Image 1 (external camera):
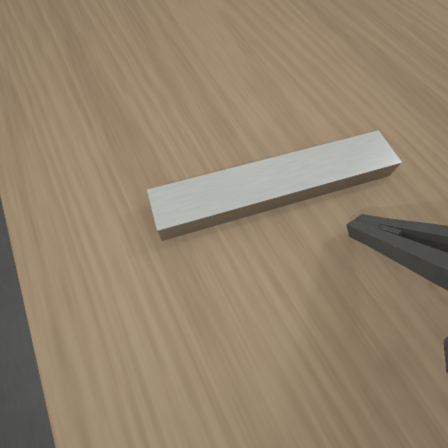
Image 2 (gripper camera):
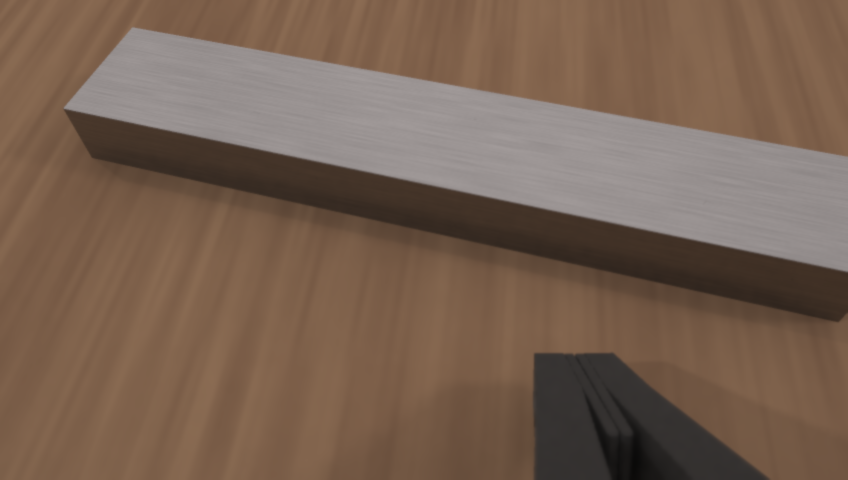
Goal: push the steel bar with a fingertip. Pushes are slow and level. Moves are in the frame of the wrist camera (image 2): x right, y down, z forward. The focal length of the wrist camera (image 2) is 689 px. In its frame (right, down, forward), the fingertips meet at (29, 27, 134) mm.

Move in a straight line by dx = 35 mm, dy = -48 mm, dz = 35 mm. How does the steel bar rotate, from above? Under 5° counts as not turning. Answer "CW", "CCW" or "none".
CCW

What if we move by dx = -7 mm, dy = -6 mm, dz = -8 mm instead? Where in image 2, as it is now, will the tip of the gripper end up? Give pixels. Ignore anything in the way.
(542, 355)
